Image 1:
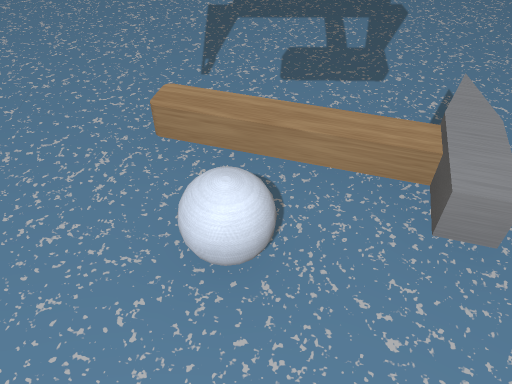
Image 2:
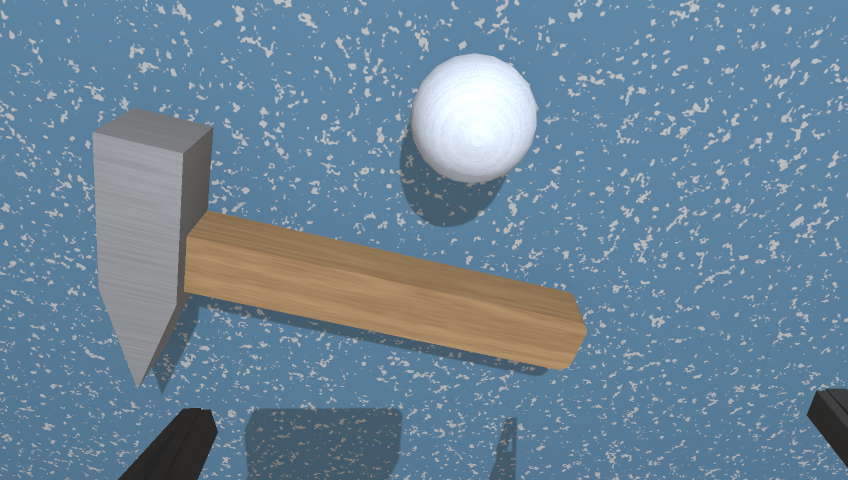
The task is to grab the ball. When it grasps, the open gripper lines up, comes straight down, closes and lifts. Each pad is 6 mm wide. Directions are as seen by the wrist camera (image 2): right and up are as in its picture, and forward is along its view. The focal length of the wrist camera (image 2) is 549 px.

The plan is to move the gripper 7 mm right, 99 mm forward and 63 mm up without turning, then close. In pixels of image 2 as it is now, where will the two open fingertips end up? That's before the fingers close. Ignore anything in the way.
(336, 157) and (633, 143)

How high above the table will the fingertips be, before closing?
24 mm

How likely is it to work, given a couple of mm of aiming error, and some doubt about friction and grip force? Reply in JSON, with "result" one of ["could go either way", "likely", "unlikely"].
{"result": "could go either way"}
